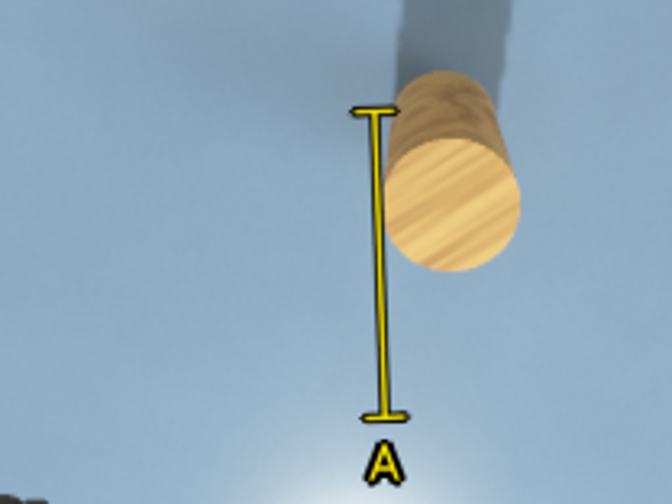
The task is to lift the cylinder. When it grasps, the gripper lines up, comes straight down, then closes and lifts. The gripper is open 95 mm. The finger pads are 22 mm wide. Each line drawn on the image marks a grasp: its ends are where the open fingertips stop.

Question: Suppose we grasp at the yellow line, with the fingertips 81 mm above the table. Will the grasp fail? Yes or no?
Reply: Yes
